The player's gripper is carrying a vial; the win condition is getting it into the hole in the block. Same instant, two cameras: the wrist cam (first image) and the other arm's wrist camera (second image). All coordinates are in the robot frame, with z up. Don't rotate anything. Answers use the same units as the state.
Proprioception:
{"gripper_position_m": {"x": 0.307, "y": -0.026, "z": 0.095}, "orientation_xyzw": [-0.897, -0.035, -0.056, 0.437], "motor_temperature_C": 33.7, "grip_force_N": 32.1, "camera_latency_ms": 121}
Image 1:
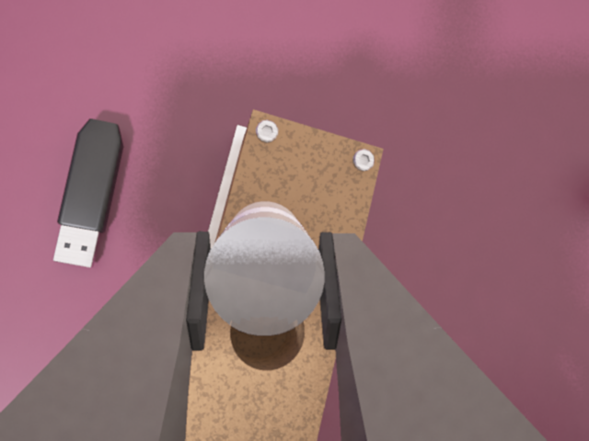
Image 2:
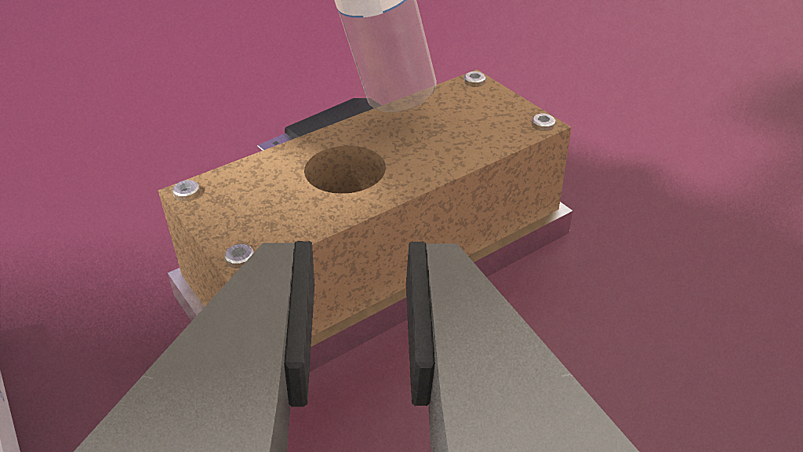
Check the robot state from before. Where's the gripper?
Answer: {"x": 0.307, "y": -0.026, "z": 0.095}

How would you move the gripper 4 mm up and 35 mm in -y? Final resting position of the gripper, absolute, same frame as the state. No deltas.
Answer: {"x": 0.307, "y": -0.061, "z": 0.099}
